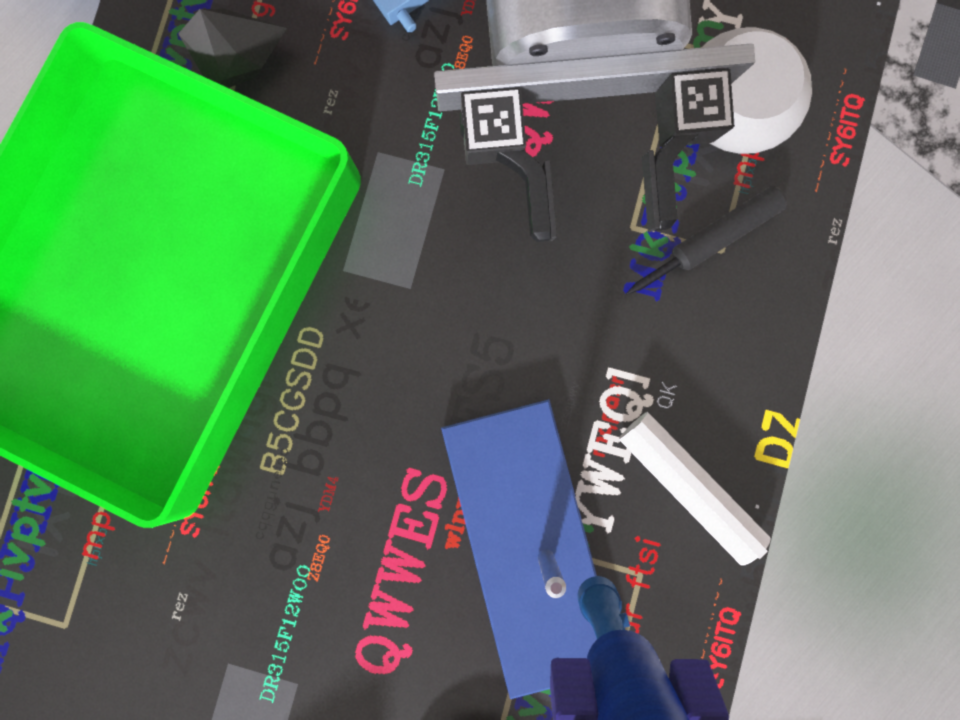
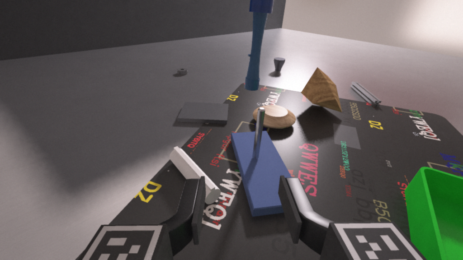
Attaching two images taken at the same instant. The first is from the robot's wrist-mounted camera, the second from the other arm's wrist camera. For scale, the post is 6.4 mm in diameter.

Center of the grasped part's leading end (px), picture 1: x=597, y=596
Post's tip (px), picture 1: x=556, y=588
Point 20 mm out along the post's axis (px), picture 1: x=561, y=603
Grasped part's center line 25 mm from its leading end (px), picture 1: x=607, y=623
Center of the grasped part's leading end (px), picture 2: x=251, y=88
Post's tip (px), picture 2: x=261, y=108
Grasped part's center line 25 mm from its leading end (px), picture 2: x=255, y=56
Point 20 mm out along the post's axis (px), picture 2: x=264, y=86
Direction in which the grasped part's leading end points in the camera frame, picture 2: [-0.07, 0.86, 0.50]
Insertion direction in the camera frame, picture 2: [-0.04, 0.84, 0.55]
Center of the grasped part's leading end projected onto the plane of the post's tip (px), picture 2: x=249, y=108
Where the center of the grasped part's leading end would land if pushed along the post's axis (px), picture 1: x=590, y=583
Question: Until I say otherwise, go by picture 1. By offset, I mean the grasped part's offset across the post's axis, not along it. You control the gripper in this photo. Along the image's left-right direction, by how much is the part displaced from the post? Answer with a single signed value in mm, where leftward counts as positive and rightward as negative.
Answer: -11 mm
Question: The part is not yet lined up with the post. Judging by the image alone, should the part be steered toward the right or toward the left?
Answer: Toward the left
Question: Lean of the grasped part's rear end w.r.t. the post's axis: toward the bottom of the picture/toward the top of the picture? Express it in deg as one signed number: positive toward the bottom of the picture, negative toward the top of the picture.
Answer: 3
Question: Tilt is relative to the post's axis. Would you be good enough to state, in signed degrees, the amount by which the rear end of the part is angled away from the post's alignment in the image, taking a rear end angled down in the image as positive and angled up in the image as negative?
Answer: +3°
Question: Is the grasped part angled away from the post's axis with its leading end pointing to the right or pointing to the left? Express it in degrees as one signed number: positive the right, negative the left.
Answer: 2
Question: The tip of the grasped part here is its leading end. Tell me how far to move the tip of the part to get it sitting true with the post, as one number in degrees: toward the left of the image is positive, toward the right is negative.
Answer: 2°
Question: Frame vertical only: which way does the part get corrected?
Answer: Toward the bottom
